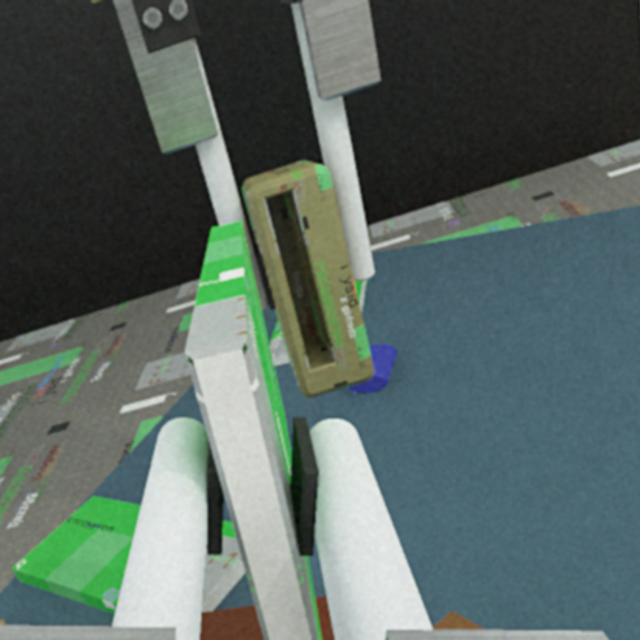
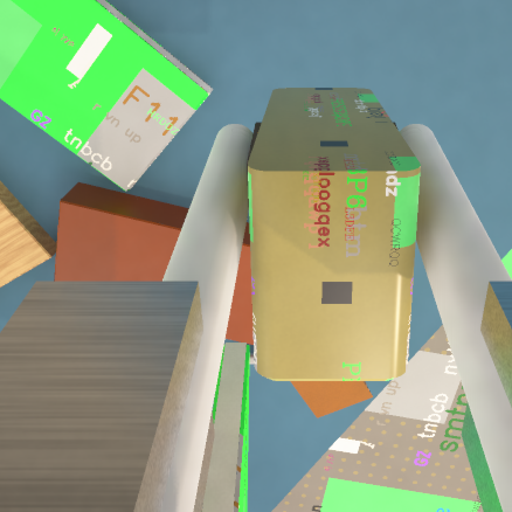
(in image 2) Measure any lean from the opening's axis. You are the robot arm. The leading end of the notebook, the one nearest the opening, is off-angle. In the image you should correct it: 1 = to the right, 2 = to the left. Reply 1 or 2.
2
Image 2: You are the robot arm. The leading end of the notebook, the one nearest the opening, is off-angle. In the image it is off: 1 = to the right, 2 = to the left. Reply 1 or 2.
1
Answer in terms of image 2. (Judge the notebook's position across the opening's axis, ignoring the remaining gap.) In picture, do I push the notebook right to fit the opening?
Yes
